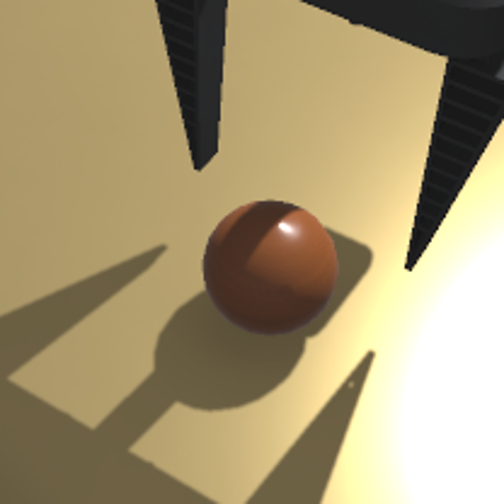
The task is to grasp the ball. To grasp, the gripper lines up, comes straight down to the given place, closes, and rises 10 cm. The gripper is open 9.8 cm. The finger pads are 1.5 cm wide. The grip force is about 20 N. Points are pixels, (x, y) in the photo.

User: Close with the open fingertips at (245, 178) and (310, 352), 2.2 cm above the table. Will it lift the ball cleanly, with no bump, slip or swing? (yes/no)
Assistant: yes
